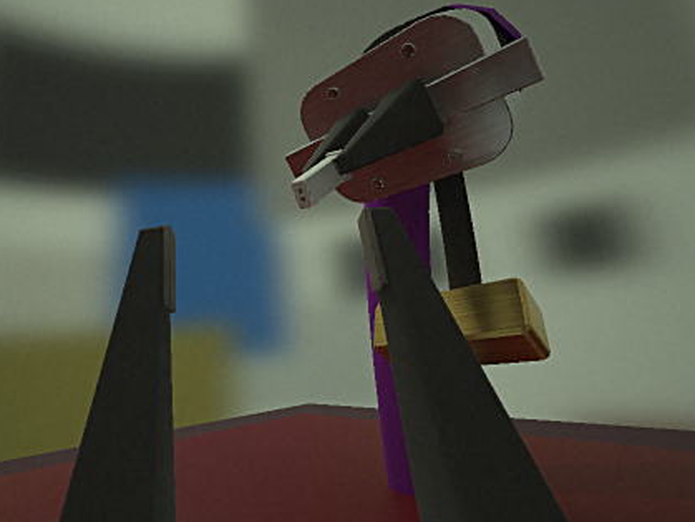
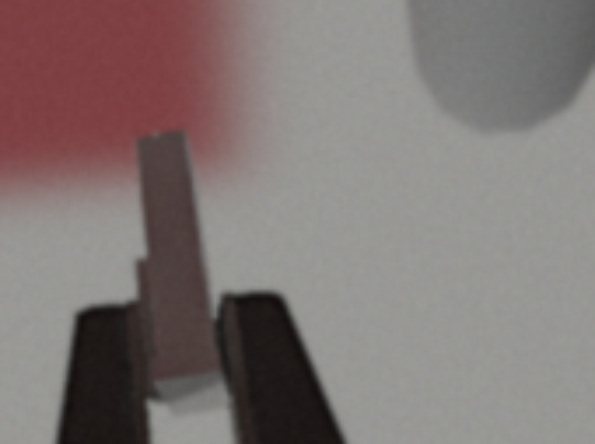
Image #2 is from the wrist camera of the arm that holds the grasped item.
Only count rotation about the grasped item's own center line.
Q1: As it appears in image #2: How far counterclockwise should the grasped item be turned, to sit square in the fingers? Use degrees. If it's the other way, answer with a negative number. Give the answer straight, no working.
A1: -10
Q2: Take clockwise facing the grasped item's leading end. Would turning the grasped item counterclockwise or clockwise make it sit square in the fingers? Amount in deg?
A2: Counterclockwise, 10°
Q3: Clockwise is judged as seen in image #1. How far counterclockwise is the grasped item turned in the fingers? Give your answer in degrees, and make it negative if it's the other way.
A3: -10
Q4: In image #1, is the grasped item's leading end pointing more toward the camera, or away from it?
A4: Toward
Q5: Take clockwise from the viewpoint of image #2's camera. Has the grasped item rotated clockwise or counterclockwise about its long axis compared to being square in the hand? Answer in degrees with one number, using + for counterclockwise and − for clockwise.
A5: 10
